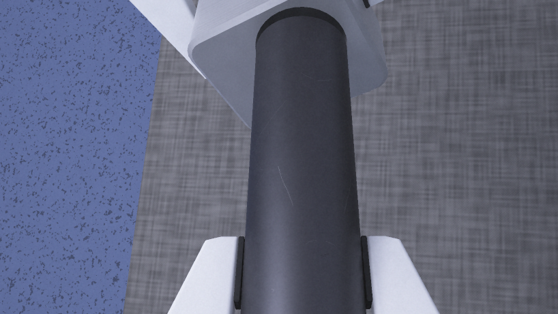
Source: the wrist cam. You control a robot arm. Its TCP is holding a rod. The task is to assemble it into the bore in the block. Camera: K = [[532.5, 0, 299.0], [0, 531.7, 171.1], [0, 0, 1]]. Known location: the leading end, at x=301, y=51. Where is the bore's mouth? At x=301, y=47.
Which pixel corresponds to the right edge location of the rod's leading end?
x=346, y=51
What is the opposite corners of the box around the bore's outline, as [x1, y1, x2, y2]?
[255, 7, 347, 83]
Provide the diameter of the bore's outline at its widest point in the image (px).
92
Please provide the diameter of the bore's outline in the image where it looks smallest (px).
76
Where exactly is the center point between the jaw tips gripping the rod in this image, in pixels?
x=302, y=240
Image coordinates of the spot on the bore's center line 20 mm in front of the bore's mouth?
x=301, y=89
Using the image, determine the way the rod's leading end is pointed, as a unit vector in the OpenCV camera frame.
[0.00, -0.84, 0.55]
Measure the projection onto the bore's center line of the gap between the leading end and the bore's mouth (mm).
2
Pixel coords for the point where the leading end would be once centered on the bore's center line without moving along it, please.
x=301, y=52
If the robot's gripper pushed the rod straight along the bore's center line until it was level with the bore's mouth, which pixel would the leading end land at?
x=301, y=47
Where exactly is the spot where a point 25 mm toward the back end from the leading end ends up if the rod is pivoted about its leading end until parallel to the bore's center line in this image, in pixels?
x=301, y=106
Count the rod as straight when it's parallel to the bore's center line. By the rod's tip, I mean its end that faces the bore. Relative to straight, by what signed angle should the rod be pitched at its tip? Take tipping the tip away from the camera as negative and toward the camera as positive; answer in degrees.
-8°
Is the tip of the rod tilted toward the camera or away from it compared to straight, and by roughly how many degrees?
Toward the camera, 8°
